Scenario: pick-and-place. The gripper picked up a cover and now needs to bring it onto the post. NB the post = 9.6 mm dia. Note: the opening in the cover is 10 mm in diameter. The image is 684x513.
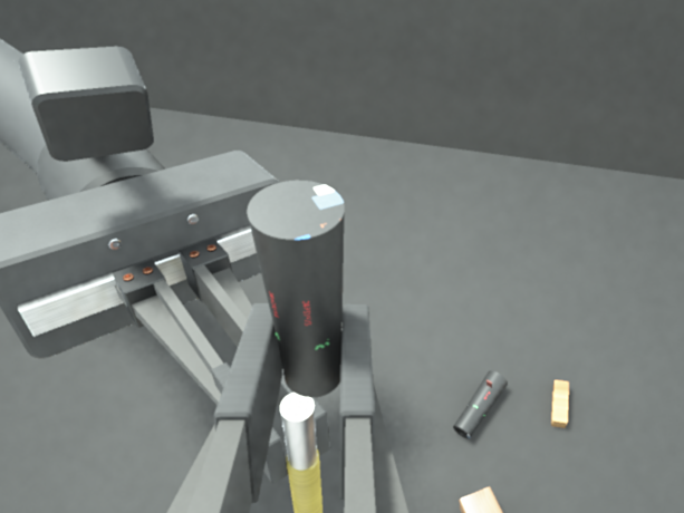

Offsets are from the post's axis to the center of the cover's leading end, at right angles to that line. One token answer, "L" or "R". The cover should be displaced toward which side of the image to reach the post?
L

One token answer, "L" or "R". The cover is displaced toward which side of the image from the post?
R

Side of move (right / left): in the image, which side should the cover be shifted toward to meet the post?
Left

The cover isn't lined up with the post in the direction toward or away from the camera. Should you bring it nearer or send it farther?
Farther

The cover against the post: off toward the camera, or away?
toward the camera
